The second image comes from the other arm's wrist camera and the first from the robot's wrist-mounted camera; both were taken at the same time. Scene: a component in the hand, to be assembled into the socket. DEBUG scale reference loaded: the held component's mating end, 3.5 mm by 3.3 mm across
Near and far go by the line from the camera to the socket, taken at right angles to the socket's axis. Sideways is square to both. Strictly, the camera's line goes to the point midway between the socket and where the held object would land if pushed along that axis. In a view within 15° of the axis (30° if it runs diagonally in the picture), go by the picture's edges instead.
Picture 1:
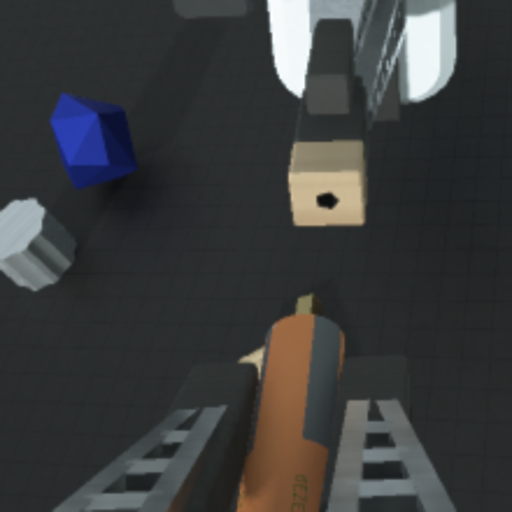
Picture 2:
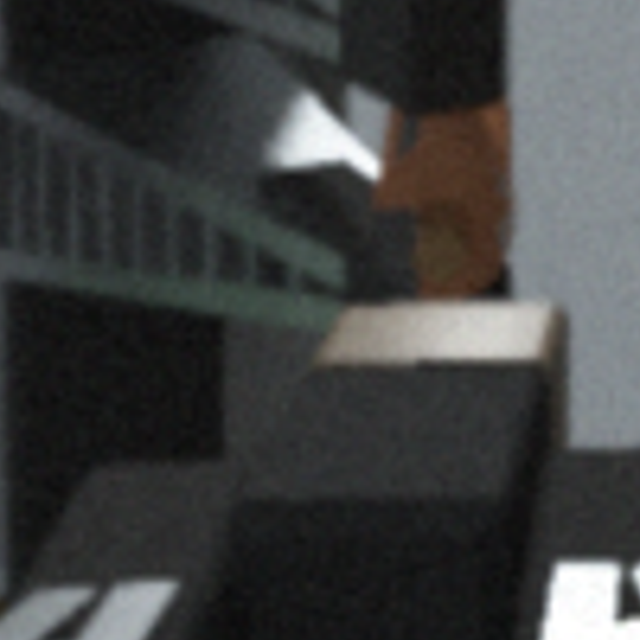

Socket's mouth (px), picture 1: (327, 200)

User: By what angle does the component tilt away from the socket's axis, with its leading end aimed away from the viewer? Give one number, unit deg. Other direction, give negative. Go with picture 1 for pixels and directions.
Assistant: 8
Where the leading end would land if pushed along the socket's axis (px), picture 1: (323, 179)
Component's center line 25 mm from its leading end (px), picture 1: (291, 466)
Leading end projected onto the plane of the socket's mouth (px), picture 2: (364, 415)
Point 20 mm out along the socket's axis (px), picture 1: (317, 301)
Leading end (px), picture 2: (441, 256)

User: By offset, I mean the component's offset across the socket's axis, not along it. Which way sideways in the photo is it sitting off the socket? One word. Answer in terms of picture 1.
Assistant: left
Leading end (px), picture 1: (309, 303)
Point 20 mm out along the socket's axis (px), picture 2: (508, 284)
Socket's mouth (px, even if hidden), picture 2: (456, 421)
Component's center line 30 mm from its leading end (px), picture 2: (448, 129)

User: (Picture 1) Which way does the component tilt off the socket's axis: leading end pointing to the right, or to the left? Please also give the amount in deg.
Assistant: 0°

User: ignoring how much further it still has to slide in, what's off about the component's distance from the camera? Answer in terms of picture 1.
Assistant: it's too close
